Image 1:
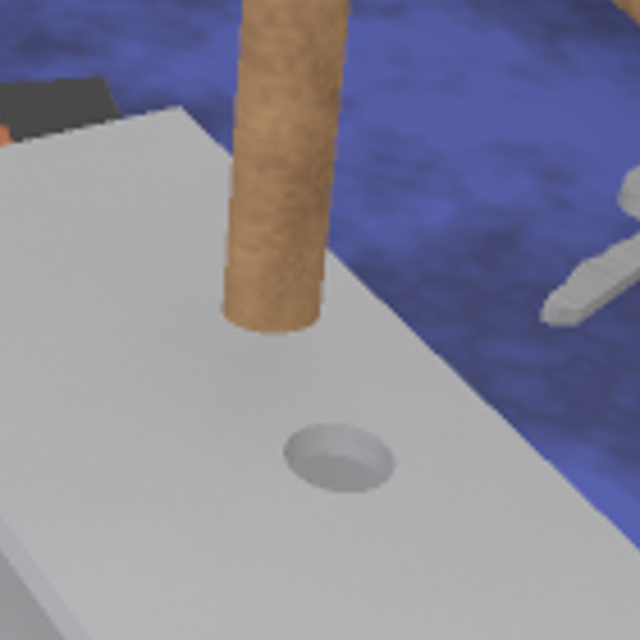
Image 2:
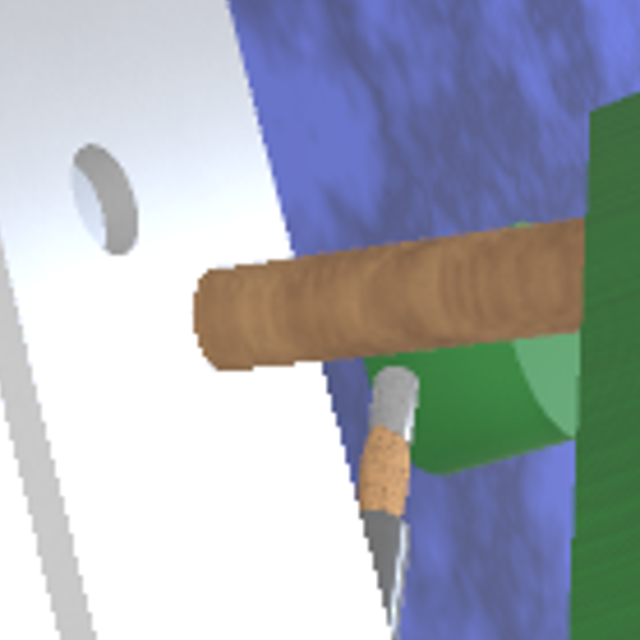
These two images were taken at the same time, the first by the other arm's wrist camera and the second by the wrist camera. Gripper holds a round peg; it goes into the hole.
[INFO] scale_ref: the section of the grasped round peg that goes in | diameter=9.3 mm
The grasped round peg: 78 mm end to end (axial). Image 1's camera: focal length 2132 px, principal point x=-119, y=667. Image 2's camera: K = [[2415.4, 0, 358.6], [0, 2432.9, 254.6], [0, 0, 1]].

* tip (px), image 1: x=271, y=311
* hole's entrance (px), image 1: x=339, y=457
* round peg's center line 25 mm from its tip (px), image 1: x=291, y=55
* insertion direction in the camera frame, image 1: [-0.02, 0.71, 0.70]
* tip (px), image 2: x=219, y=320
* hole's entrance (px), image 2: x=105, y=199
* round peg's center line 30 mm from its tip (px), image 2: x=528, y=281
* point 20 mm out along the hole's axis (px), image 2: x=292, y=133
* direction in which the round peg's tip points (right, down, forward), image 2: [-0.88, 0.12, 0.45]
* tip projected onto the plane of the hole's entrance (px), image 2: x=145, y=344
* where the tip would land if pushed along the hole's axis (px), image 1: x=259, y=379

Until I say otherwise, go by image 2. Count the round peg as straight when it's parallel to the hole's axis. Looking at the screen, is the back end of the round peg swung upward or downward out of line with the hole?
downward

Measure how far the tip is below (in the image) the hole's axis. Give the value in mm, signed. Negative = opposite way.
13

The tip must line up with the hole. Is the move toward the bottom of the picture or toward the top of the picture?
up

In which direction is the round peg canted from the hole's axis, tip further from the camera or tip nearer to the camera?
further

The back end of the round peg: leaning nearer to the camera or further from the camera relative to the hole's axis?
nearer

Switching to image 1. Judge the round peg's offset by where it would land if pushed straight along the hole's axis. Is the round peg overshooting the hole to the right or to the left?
left
